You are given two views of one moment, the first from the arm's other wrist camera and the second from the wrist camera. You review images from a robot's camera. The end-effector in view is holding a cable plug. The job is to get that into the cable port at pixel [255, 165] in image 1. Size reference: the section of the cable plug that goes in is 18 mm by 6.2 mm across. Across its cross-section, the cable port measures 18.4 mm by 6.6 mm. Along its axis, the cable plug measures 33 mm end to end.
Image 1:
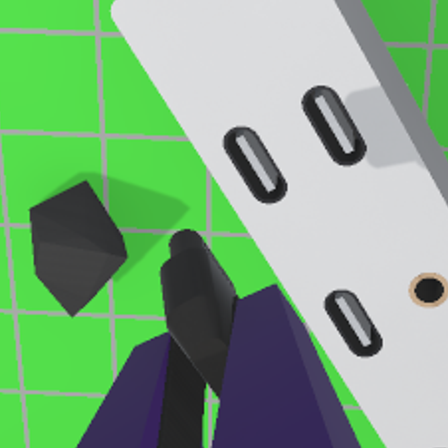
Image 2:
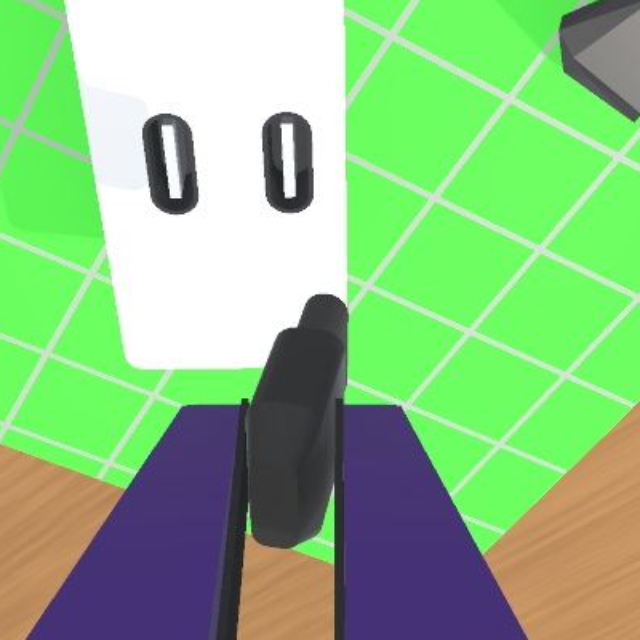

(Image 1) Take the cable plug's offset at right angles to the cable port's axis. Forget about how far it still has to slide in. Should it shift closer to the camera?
Yes

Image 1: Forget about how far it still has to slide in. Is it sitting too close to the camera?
No

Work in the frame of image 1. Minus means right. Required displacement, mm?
-6.7 mm

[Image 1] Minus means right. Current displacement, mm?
6.7 mm

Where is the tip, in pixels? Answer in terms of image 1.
[202, 267]

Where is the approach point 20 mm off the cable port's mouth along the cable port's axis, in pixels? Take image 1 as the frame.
[248, 207]

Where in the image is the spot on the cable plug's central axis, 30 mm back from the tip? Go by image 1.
[220, 360]

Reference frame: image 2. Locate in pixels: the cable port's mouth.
[288, 164]

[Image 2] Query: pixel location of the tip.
[326, 345]

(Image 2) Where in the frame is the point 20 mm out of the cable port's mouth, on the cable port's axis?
[284, 235]

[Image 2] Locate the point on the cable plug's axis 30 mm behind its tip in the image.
[280, 487]

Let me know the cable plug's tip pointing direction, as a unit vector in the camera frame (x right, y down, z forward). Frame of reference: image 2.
[0.18, -0.56, 0.81]

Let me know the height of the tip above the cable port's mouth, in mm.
42.6 mm

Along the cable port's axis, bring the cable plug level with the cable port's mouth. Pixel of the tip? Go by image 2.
[327, 176]

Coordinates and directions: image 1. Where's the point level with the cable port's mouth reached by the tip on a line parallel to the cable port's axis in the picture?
[223, 168]

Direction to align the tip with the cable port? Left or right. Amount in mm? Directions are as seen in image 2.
left, 6.6 mm

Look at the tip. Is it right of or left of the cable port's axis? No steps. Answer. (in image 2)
right
